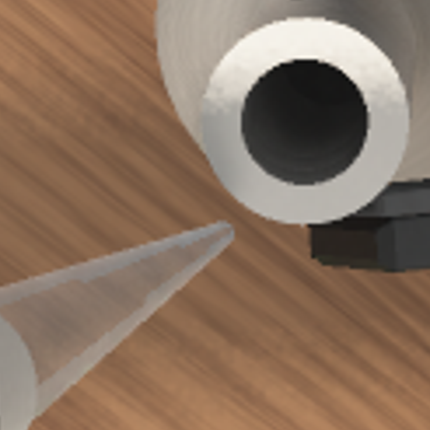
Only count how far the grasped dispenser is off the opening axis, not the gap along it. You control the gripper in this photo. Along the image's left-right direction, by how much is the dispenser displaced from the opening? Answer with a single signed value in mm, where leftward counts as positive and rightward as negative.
+6 mm
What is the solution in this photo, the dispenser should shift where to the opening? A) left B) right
B
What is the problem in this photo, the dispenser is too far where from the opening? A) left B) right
A
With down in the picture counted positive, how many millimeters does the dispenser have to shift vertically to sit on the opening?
-8 mm
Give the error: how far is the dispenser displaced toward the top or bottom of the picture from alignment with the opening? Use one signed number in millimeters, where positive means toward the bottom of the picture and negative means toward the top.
+8 mm
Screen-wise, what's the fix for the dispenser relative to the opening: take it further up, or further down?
Take it further up on the screen.
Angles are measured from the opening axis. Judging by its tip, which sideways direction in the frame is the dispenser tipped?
Right
